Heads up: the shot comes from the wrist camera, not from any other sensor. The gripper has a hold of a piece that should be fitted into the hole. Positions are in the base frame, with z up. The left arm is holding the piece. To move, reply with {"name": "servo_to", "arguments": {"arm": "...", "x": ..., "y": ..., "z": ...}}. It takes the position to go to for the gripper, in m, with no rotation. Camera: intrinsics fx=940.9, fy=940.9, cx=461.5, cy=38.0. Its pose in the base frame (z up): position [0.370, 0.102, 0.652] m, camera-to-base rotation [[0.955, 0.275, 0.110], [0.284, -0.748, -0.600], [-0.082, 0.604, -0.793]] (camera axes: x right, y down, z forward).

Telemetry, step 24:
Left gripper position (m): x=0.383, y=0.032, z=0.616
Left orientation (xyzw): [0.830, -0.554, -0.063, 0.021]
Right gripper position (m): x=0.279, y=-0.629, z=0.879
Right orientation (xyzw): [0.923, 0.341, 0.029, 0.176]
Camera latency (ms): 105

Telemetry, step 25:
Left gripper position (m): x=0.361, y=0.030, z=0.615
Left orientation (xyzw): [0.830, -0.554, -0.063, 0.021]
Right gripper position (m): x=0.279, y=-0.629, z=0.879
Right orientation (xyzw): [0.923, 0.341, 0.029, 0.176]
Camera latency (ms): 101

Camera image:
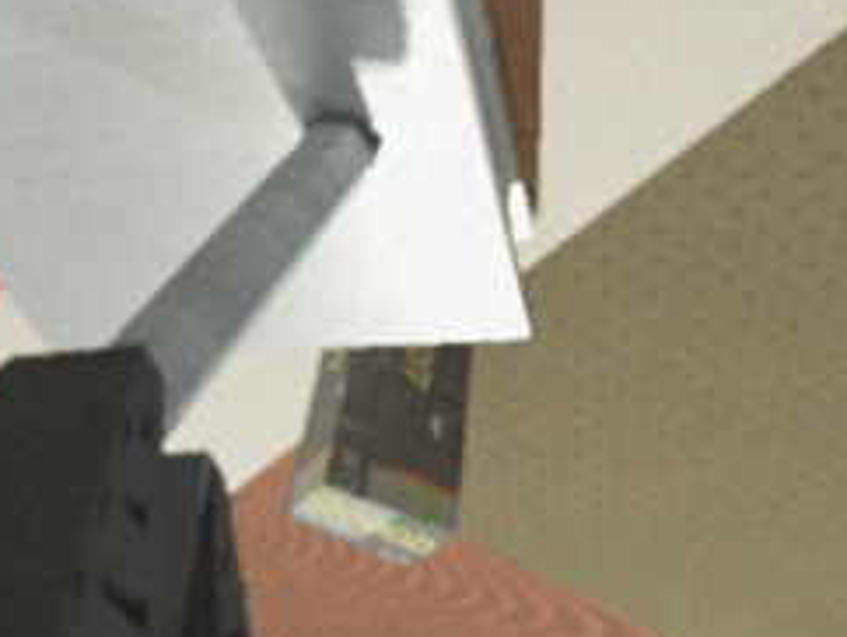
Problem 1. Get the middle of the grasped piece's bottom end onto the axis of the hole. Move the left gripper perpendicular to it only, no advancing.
{"name": "servo_to", "arguments": {"arm": "left", "x": 0.361, "y": 0.030, "z": 0.615}}

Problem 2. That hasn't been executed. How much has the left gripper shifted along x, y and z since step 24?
x=-0.022, y=-0.002, z=-0.001
